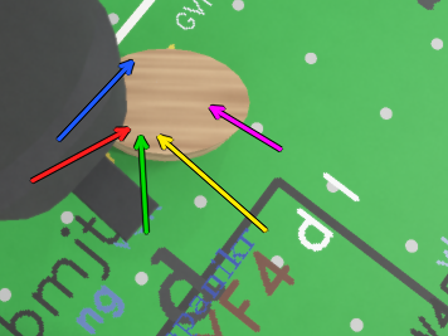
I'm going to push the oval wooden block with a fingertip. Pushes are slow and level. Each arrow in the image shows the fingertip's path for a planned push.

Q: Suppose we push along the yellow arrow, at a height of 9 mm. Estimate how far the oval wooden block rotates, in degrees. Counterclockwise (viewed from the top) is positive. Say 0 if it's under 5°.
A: -9
